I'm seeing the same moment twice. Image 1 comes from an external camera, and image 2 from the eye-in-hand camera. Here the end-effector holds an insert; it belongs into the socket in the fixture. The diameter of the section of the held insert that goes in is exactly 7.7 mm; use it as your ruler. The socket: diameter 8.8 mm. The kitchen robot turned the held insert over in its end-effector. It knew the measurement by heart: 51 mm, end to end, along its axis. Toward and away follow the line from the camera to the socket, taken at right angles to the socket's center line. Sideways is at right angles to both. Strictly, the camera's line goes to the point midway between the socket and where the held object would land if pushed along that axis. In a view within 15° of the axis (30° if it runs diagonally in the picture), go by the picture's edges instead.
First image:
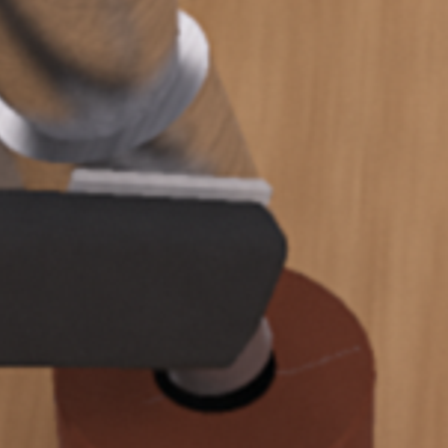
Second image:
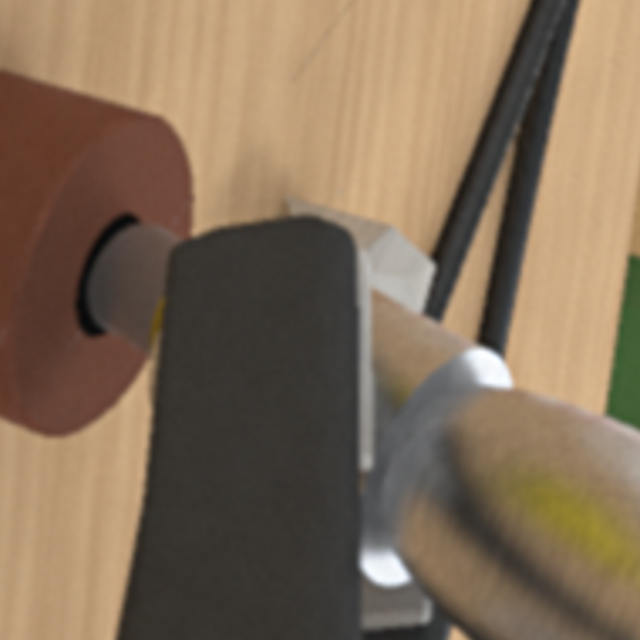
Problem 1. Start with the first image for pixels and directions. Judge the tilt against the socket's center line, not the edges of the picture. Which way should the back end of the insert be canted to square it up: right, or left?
It should be canted right.
